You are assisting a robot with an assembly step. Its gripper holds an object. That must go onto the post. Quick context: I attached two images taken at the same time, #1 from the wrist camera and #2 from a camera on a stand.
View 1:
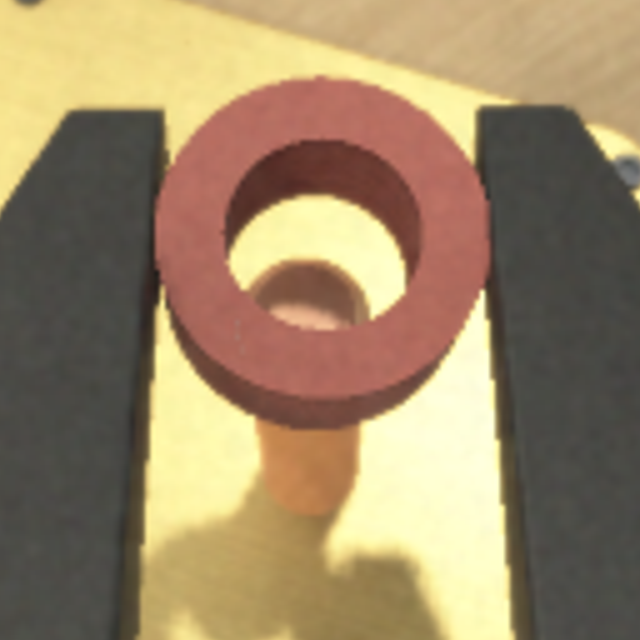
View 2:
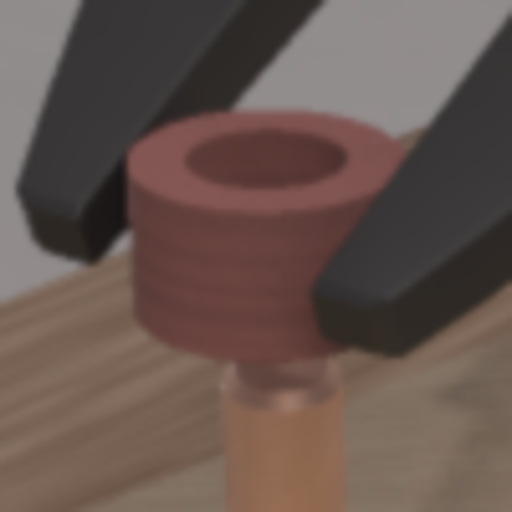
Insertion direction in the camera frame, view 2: [0.04, 0.81, 0.59]
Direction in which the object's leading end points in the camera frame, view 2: [0.02, 0.86, 0.50]
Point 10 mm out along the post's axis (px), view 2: x=278, y=263
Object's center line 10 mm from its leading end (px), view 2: x=266, y=195
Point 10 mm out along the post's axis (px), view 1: x=303, y=267
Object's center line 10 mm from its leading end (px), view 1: x=321, y=245
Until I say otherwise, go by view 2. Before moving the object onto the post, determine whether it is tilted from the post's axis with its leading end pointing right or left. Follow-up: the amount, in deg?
1° left
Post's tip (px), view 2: x=281, y=367
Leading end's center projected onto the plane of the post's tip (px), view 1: x=315, y=307
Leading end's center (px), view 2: x=268, y=307
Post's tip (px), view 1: x=304, y=312
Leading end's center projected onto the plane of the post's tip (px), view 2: x=270, y=367
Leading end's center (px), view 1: x=315, y=282
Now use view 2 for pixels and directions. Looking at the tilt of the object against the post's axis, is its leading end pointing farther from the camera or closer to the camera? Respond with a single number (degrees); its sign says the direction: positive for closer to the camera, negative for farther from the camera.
6
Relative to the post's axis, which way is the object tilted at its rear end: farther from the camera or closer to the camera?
Farther
